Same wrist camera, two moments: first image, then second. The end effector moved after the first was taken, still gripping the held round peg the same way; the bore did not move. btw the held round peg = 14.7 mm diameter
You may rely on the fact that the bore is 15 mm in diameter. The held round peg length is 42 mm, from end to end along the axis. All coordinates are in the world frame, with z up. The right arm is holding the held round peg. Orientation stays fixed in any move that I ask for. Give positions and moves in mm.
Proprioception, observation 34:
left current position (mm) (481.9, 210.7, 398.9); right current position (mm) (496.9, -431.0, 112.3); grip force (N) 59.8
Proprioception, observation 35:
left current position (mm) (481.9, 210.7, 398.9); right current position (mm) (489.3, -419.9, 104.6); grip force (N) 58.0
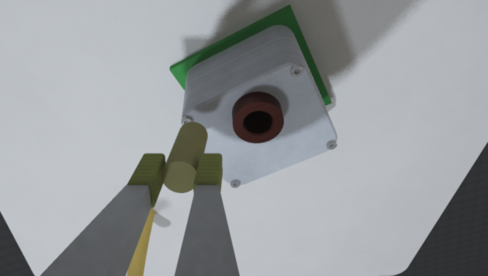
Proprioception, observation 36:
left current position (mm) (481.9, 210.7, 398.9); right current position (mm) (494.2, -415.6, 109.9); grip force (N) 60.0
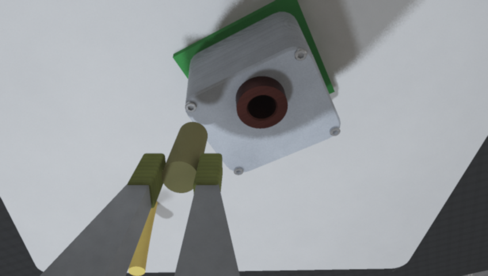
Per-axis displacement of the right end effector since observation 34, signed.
(-2.7, 15.4, -2.4)
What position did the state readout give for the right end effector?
(494.2, -415.6, 109.9)
